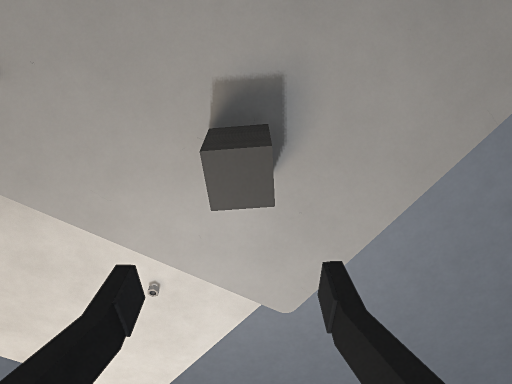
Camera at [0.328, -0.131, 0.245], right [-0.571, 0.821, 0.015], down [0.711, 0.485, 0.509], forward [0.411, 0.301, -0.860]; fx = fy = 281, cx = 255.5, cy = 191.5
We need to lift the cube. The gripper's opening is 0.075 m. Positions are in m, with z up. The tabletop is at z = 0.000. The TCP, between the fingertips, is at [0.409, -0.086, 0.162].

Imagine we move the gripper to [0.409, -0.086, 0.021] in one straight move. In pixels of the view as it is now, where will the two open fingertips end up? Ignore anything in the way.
[196, 151] and [285, 150]

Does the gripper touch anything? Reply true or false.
false

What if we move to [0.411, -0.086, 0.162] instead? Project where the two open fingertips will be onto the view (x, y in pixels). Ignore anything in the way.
[140, 284] and [317, 281]

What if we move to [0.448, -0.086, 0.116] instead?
[140, 260] and [261, 258]

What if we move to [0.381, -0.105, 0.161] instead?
[122, 215] and [330, 212]

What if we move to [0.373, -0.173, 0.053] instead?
[89, 50] and [213, 49]

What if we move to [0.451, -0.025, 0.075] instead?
[227, 256] and [319, 255]

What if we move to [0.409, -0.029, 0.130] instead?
[253, 276] and [382, 274]

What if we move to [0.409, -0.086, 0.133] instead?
[160, 237] and [307, 235]

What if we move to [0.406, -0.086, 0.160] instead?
[144, 275] and [322, 272]
